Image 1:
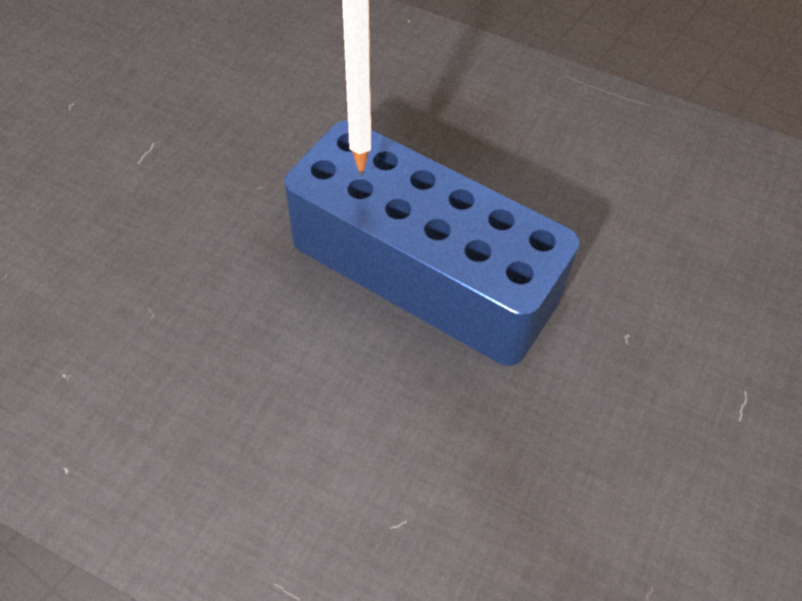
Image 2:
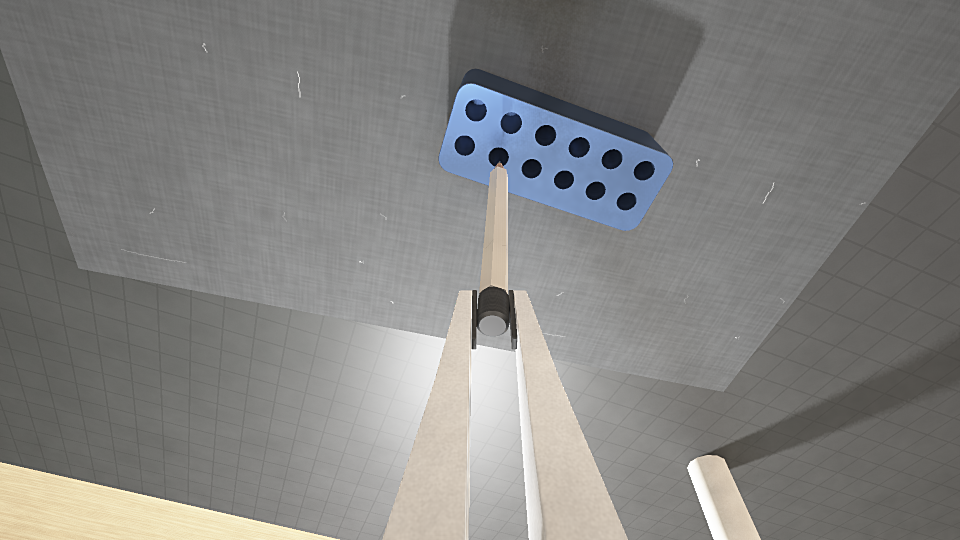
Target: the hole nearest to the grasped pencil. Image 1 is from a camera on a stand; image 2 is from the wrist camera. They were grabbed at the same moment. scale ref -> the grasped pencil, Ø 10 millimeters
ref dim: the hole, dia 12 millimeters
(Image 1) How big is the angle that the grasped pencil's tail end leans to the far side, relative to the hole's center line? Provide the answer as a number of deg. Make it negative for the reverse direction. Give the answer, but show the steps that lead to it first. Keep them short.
Leading end at (361, 176)
50 mm back along its center line: (358, 92)
If it were straight, that would be at (359, 92)
The difference has a component of 0.5 px to the far side
At about 1.78 px/mm, that's 0.5 / 1.78 = 0.3 mm
Its tail end leans asin(0.3 / 50) = 0° that way
=> 0
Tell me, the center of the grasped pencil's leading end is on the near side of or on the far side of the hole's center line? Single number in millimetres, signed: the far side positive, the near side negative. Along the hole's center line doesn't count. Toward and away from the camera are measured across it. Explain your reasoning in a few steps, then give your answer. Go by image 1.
Image 1: leading end at (361, 176), hole at (360, 189)
Image 2: leading end at (499, 162), hole at (498, 157)
Let g be the gap along the axis, d the offset away from image 1's camera, and s the offset to the right in image 1
s ≈ 0.7 mm
In image 1 it looks 5.6 mm out along the axis: 0.65 g + 0.76 d = 5.6
In image 2 it looks 2.8 mm out along the axis: 0.33 g - 0.9 d - 0.29 s = 2.8
Solving: g = 8.8 mm, d = -0.1 mm
=> -0.1
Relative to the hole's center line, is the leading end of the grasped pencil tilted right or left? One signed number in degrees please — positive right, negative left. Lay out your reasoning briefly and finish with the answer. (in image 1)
Leading end at (361, 176)
50 mm back along its center line: (358, 92)
If it were straight, that would be at (359, 92)
The difference has a component of 0.5 px left
At about 2.52 px/mm, that's 0.5 / 2.52 = 0.2 mm
Its tail end leans asin(0.2 / 50) = 0° that way
=> 0
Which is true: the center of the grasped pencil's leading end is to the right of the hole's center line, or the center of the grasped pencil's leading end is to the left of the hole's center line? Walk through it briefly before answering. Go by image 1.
Leading end at (361, 176), hole at (360, 189)
Gap along the axis ≈ 8.8 mm
Pushed straight in, it lands at (361, 189)
Its miss has a component of 1.6 px right
Scale that way ≈ 2.19 px/mm
Offset = 1.6 / 2.19 = 0.7 mm
=> right
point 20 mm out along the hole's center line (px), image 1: (359, 159)
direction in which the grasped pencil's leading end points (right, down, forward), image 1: [-0.02, 0.54, 0.84]
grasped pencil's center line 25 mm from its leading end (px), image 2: (498, 178)
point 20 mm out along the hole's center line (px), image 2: (498, 169)
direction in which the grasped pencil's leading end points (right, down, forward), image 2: [0.05, -0.55, 0.84]
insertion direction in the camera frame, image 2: [0.05, -0.55, 0.83]
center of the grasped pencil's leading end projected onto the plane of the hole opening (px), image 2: (499, 157)
